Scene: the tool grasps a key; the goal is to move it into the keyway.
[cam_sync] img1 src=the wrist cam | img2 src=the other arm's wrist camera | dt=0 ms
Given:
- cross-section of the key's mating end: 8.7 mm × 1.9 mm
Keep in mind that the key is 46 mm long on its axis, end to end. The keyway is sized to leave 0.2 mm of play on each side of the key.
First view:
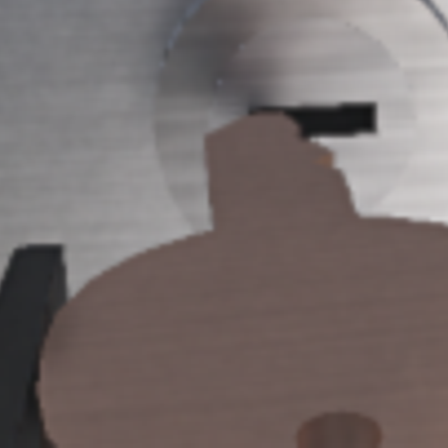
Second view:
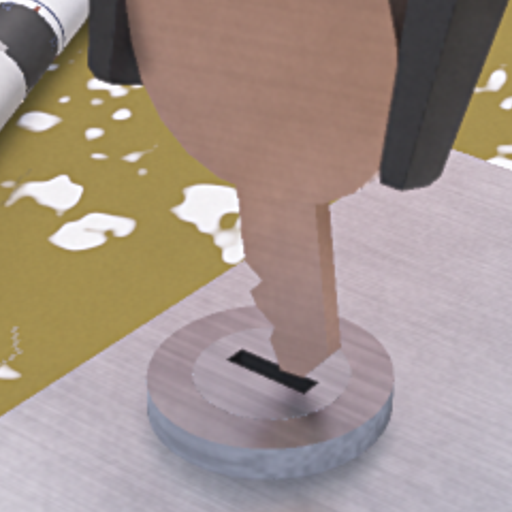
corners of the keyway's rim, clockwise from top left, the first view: (248, 107), (376, 100), (378, 134), (250, 142)
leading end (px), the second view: (298, 368)
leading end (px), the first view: (263, 127)

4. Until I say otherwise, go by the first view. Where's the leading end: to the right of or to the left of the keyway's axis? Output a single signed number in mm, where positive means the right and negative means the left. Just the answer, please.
-3.5

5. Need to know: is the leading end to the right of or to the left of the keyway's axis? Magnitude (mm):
3.5 mm left
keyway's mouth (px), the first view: (313, 121)

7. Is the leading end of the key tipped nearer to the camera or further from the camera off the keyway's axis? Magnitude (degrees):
1° further
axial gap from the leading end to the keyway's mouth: 2.2 mm
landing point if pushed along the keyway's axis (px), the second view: (298, 387)
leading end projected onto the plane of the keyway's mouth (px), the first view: (264, 115)
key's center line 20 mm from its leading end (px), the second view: (279, 170)
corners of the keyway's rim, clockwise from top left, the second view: (225, 360), (241, 348), (319, 382), (304, 395)

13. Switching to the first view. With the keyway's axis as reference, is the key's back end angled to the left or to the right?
right

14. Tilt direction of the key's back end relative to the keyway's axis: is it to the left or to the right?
right
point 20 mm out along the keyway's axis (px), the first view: (310, 255)
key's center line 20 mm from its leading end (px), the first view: (293, 260)
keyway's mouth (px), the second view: (272, 371)

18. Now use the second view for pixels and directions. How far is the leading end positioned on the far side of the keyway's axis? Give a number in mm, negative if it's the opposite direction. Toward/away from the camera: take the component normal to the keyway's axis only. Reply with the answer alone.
-2.6
